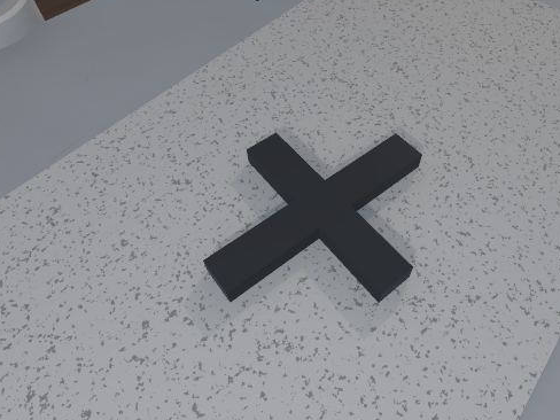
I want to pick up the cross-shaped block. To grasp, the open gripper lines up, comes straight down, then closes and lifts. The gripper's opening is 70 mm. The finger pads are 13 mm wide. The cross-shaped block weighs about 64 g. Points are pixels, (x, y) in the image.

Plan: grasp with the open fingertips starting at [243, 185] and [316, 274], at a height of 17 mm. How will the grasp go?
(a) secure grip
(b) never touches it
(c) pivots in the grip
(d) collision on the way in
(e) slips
b
